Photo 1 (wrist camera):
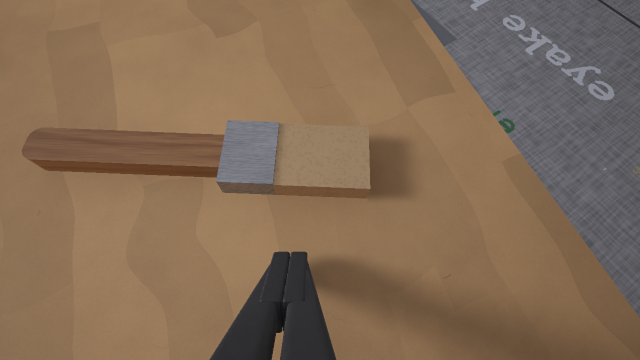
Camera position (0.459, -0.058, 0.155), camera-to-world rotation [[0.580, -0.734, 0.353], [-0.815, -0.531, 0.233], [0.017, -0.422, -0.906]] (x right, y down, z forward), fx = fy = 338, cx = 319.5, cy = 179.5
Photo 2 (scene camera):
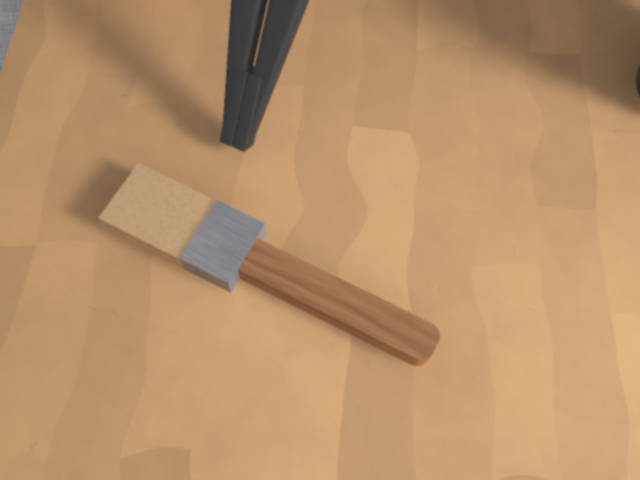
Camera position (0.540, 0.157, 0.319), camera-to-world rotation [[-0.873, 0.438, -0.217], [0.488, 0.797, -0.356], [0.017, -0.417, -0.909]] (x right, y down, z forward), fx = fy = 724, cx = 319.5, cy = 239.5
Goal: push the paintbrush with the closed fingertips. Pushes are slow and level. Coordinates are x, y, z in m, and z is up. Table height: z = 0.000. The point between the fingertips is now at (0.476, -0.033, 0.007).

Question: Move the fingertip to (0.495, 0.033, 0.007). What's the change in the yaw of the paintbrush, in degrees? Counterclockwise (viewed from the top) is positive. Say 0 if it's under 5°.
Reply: 0

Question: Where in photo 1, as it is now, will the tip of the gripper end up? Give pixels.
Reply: (209, 154)

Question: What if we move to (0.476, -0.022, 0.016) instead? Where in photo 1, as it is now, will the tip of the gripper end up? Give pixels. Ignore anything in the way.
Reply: (268, 244)
